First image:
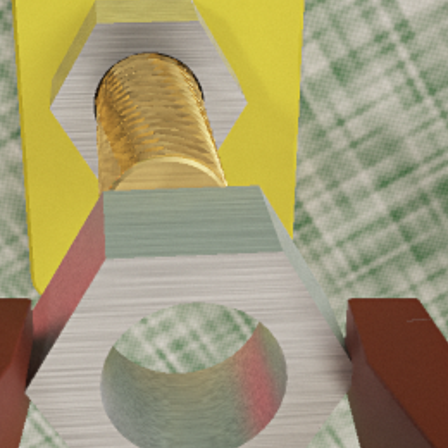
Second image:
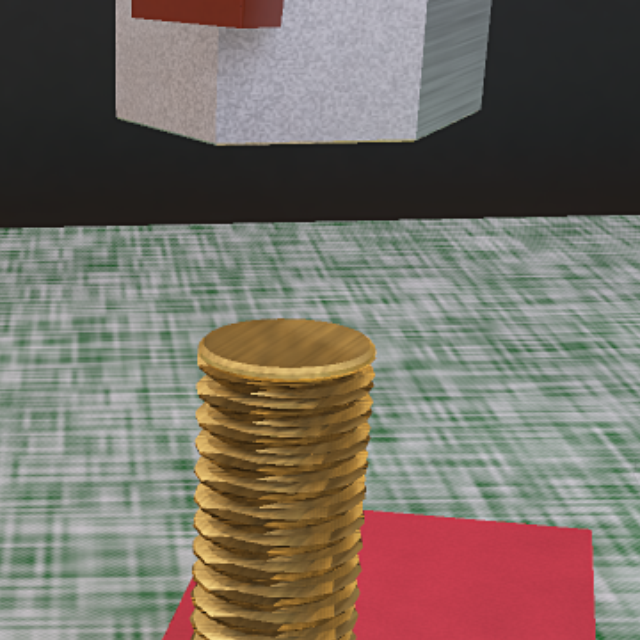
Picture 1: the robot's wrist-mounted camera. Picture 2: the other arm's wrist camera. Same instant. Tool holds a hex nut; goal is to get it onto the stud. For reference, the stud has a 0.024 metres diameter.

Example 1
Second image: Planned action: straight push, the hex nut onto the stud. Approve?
Yes. It's lined up and straight, so push it straight on.
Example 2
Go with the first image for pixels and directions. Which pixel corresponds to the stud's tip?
(167, 218)
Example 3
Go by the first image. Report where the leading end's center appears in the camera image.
(181, 303)
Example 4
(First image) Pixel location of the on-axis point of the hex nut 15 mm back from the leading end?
(190, 360)
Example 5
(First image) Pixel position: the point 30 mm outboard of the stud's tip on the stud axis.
(182, 308)
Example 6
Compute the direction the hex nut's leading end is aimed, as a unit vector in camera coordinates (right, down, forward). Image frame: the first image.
[-0.09, -0.42, 0.90]
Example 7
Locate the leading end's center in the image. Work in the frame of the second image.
(297, 115)
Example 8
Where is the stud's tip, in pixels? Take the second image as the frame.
(286, 342)
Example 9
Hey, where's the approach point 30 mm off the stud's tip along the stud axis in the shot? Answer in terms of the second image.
(298, 102)
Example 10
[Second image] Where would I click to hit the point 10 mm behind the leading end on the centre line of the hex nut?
(301, 28)
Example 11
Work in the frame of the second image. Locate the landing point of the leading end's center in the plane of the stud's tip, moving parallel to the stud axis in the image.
(286, 341)
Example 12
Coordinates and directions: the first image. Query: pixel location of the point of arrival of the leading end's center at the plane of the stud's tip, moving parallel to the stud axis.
(167, 219)
